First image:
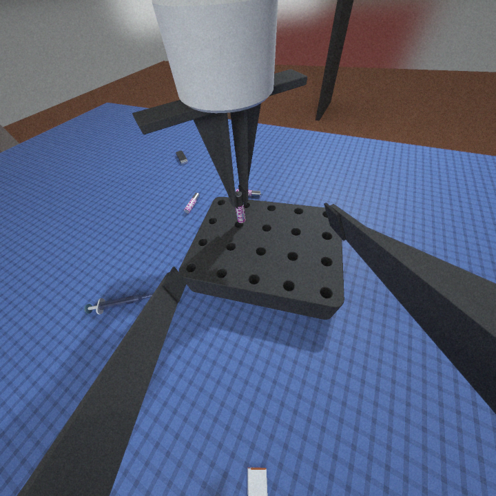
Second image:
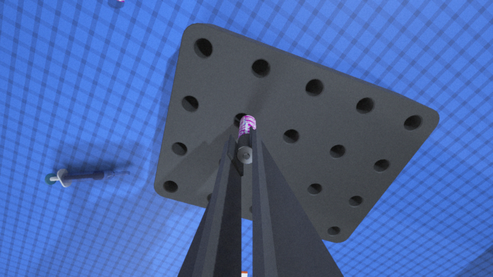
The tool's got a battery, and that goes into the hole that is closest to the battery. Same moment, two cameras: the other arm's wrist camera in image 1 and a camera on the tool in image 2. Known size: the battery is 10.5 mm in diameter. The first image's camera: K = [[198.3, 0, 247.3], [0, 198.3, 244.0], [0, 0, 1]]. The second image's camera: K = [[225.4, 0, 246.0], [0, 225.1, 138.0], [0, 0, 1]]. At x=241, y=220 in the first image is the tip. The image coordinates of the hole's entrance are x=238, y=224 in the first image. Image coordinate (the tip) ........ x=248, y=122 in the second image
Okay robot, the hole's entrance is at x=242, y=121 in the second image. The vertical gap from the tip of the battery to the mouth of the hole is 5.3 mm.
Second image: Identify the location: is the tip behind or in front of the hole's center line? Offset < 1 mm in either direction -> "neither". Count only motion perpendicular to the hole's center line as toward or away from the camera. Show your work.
The second image: tip at x=248, y=122, hole at x=242, y=121
The first image: tip at x=241, y=220, hole at x=238, y=224
Let g be the gap along the axis, d the offset away from the second image's camera, and s the offset to the right in the second image
s ≈ 4.2 mm
In the second image it looks 0.4 mm out along the axis: 0.38 g + 0.93 d - 0.03 s = 0.4
In the first image it looks 4.4 mm out along the axis: 0.68 g - 0.73 d - 0.1 s = 4.4
Solving: g = 5.3 mm, d = -1.6 mm
Answer: in front
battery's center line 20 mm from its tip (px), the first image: x=240, y=209
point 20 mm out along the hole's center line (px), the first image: x=237, y=213
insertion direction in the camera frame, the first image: [0.07, 0.59, 0.80]
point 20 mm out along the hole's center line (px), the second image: x=240, y=133
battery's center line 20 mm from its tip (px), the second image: x=247, y=135
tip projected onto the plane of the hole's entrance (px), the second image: x=248, y=119
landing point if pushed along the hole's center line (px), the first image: x=242, y=223
